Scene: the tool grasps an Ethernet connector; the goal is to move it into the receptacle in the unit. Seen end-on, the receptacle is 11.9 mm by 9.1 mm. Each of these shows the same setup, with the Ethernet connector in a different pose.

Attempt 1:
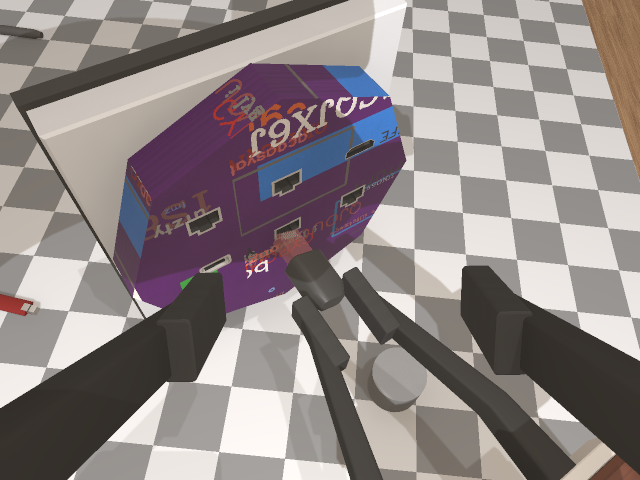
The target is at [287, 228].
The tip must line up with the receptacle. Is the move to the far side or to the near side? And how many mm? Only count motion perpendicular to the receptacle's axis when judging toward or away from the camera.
3 mm to the near side

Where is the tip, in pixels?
[284, 235]

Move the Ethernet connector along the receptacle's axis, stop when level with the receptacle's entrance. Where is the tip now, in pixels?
[284, 235]

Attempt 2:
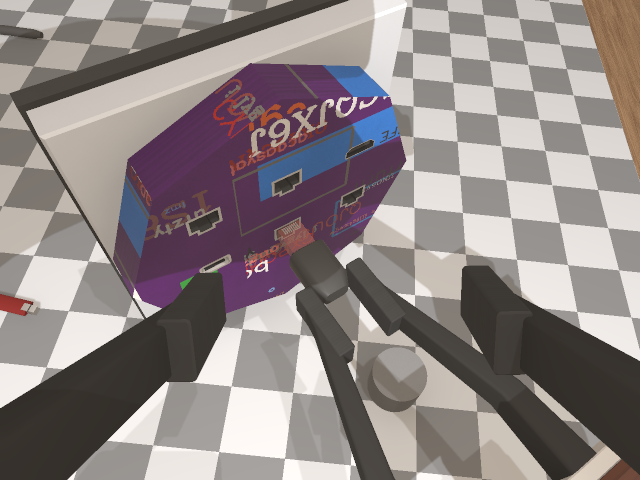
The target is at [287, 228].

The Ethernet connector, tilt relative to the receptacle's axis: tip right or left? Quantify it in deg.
0 deg

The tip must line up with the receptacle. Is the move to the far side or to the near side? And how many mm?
0 mm

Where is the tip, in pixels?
[288, 229]

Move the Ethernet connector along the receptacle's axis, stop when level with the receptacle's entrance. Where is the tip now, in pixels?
[288, 228]

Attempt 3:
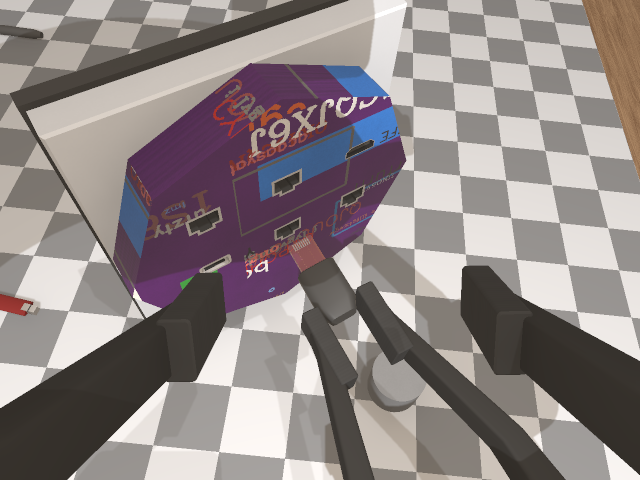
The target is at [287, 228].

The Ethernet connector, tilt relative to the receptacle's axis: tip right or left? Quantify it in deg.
5 deg right

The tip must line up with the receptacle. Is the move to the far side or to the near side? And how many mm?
1 mm to the far side

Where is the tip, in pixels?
[300, 243]

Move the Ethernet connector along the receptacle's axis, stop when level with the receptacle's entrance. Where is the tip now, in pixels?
[287, 227]

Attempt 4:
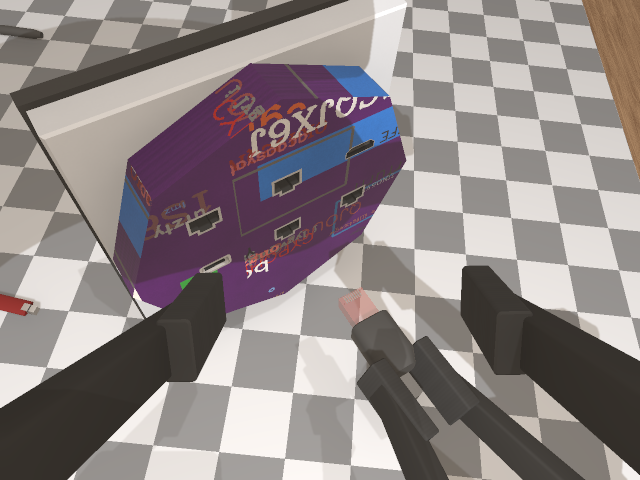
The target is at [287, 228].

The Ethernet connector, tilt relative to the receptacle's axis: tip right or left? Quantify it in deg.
2 deg right

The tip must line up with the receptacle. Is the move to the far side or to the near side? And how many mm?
4 mm to the near side

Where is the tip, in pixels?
[349, 296]

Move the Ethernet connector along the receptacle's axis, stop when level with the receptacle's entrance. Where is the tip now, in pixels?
[297, 227]

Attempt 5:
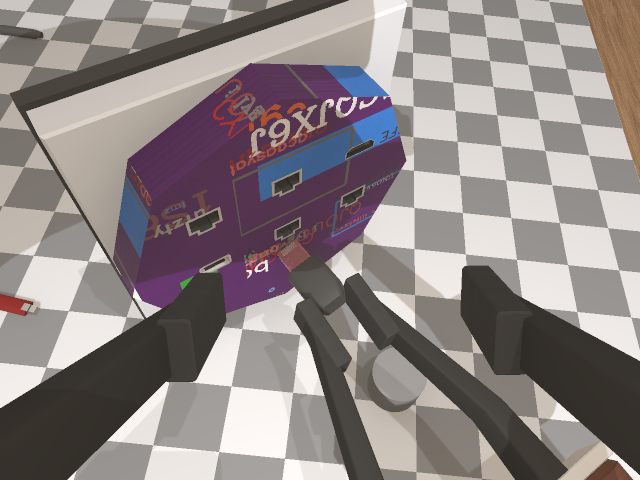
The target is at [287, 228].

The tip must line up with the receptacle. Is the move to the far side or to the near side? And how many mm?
16 mm to the near side

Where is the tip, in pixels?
[288, 249]

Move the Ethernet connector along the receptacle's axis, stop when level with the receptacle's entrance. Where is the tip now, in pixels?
[287, 248]

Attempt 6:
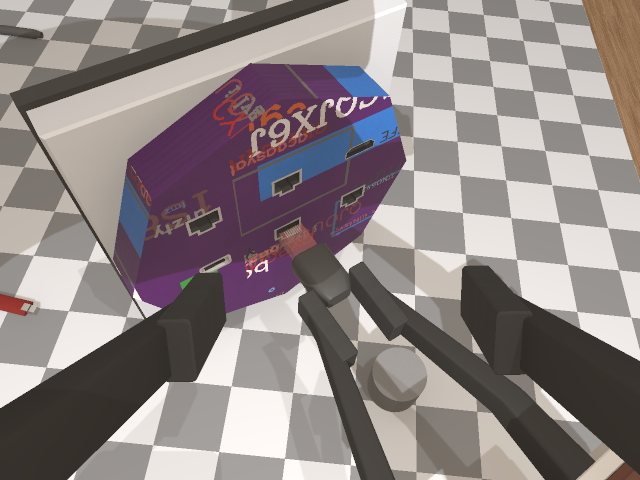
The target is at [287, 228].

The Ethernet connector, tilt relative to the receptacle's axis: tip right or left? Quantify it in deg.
0 deg

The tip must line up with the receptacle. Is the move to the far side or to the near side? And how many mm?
0 mm

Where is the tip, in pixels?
[290, 232]

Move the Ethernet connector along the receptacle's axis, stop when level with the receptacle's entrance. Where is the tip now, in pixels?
[287, 228]
